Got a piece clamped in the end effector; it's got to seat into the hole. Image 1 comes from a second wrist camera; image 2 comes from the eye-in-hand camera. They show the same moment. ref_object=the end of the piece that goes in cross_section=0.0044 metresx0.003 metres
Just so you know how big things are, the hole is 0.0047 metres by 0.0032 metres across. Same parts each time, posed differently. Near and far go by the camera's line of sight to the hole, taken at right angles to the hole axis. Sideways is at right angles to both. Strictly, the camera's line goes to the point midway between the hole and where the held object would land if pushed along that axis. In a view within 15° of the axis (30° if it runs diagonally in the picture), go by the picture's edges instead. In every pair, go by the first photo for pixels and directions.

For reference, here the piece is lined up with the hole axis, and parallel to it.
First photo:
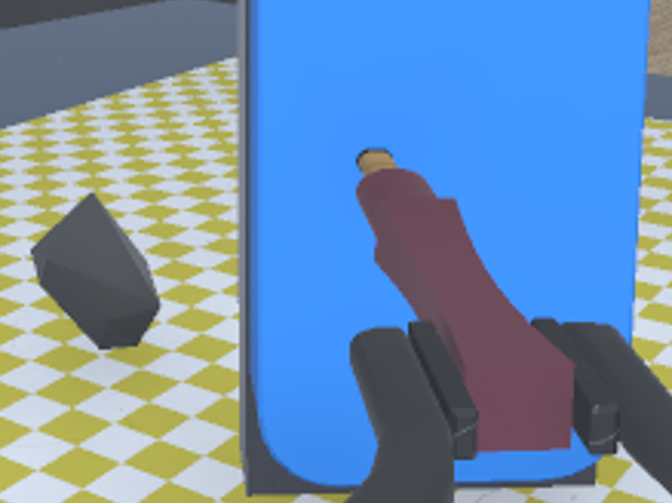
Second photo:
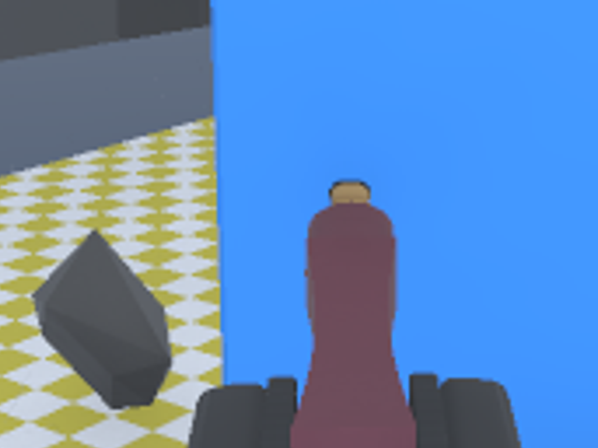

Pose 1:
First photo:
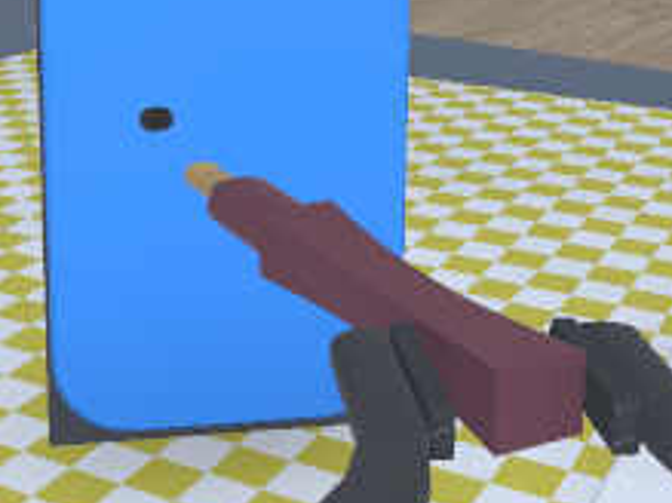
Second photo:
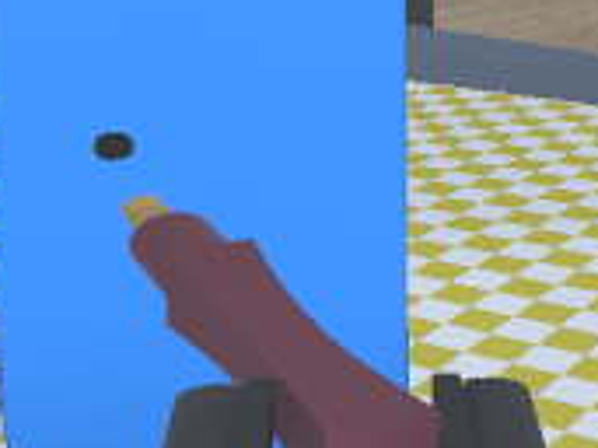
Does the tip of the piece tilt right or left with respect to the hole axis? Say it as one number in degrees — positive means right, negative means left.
-16

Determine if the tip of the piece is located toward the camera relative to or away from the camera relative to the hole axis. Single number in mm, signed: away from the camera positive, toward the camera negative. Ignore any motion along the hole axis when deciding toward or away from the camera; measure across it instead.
3.9
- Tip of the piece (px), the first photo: (199, 173)
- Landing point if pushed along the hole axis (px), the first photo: (184, 137)
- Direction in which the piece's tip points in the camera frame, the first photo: [-0.41, -0.17, 0.90]
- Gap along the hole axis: 16.2 mm

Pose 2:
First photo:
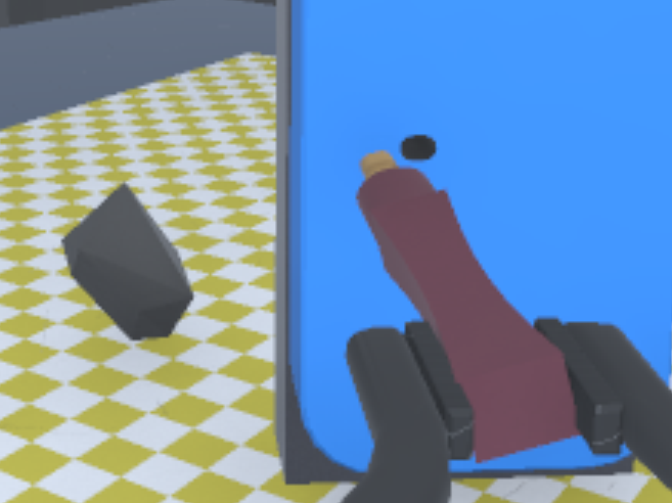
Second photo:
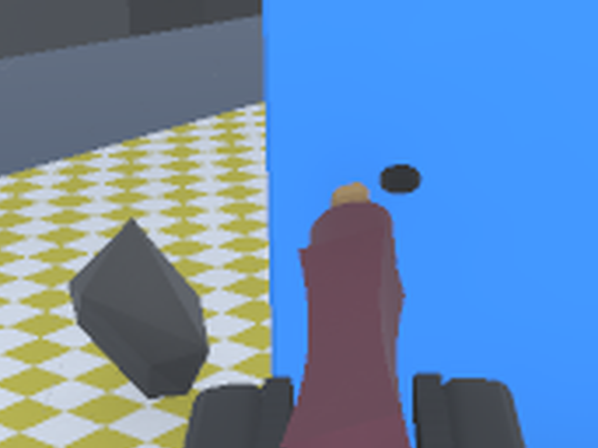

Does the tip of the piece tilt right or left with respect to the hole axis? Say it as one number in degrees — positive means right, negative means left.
0

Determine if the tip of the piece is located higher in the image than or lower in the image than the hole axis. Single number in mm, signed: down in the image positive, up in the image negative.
1.6
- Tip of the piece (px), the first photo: (376, 162)
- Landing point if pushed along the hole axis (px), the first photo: (374, 160)
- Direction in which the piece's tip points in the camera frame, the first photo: [-0.04, -0.18, 0.98]
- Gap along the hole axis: 1.1 mm
